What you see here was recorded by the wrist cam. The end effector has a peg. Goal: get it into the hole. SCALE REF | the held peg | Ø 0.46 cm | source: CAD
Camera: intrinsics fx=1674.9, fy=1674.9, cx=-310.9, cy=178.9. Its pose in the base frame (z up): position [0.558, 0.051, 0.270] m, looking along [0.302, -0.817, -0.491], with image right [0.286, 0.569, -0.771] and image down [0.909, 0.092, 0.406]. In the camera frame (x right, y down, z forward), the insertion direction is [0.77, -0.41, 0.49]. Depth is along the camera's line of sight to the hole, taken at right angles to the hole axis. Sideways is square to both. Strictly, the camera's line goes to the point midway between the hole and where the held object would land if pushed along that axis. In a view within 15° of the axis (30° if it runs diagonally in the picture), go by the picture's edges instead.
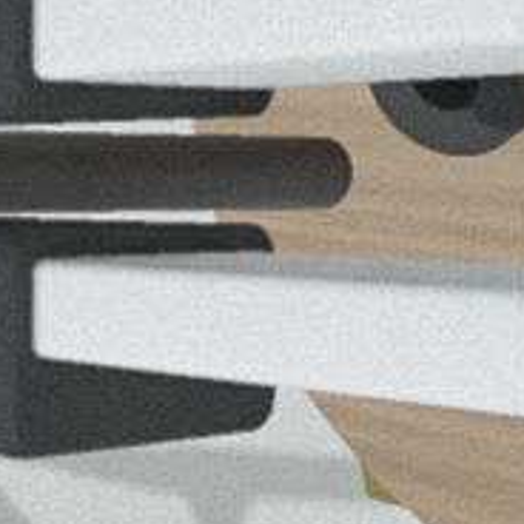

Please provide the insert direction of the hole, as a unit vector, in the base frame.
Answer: [0.00, 0.00, -1.00]
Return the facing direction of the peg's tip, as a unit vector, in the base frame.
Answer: [0.40, 0.04, -0.91]
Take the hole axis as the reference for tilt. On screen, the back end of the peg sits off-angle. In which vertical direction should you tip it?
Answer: Down
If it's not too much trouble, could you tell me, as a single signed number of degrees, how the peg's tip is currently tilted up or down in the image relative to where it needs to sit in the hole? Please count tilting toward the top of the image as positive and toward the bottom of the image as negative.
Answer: -21°
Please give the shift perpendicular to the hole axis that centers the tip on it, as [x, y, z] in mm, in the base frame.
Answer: [-0.6, -0.1, 0.0]
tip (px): [321, 172]
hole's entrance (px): [443, 78]
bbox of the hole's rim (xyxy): [409, 45, 478, 111]
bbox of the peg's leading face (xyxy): [290, 136, 353, 209]
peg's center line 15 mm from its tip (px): [156, 172]
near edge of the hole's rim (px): [468, 60]
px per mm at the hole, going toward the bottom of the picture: 15.3
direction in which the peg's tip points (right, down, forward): [0.84, 0.00, 0.54]
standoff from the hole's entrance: 14.4 mm
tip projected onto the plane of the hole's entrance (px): [446, 86]
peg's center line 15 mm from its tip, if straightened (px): [171, 276]
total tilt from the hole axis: 24 degrees
